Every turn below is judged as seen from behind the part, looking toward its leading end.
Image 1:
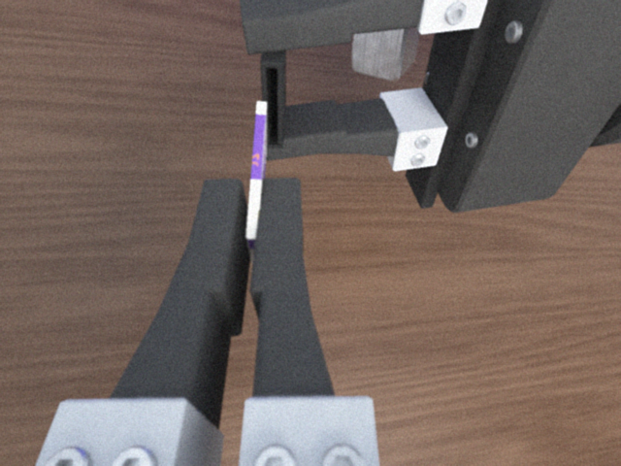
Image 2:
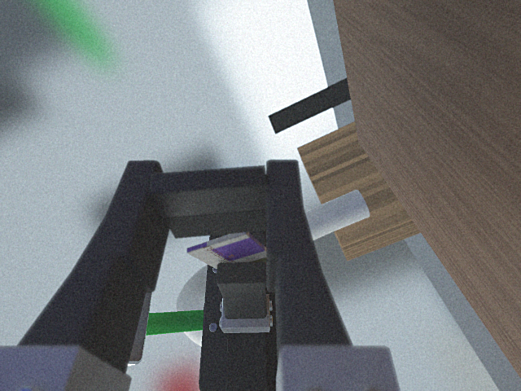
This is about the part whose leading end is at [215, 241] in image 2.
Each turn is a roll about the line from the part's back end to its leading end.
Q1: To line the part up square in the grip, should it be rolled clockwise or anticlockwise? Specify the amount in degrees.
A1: 8 degrees anticlockwise
